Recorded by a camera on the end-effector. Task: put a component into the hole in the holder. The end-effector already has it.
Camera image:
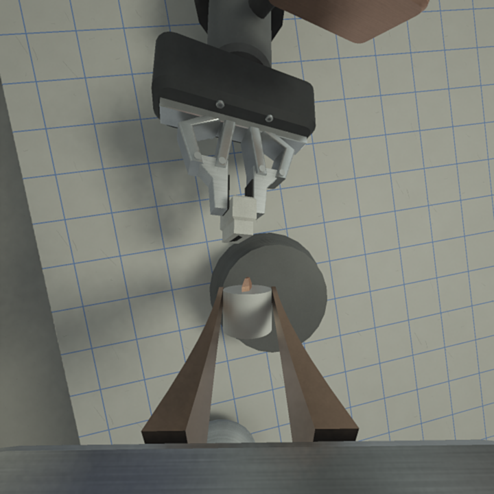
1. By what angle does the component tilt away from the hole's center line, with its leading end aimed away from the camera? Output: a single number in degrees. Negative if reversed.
-8
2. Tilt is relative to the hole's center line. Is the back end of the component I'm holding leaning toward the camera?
No.
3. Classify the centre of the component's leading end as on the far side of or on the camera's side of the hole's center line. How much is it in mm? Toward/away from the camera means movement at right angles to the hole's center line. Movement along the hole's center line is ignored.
Unclear from this view: somewhere between 8.0 mm to the camera's side and 6.0 mm to the far side. A closer look or another angle would help.
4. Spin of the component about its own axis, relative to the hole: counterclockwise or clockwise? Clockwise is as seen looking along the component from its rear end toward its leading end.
counterclockwise
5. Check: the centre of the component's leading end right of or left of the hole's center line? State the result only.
right
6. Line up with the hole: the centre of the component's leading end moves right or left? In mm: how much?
7.5 mm left
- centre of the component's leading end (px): [247, 277]
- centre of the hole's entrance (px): [236, 239]
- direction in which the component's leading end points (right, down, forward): [0.00, -1.00, 0.03]
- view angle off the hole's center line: 78°
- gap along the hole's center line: 25.3 mm
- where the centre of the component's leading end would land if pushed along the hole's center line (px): [247, 239]
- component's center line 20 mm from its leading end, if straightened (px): [247, 309]
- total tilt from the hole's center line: 8°
